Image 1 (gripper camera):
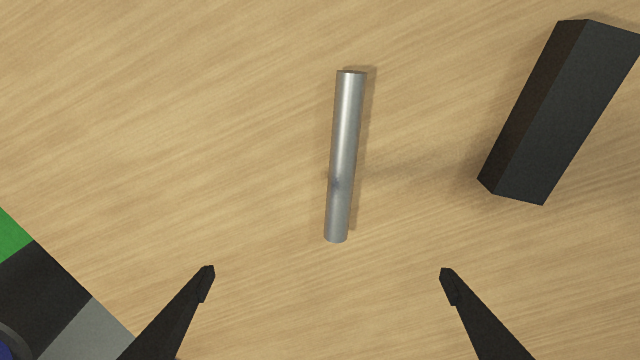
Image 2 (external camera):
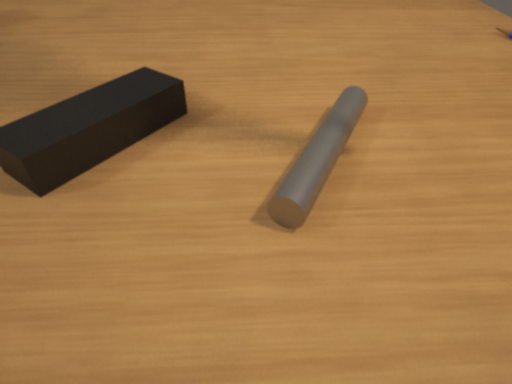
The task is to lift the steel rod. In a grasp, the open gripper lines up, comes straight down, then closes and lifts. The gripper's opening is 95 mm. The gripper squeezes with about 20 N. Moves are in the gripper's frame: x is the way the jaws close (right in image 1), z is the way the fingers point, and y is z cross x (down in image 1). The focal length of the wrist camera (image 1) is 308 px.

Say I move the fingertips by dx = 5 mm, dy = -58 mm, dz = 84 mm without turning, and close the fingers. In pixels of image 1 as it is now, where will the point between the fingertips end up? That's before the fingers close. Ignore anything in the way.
(335, 95)

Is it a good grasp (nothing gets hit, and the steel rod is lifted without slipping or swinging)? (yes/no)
yes
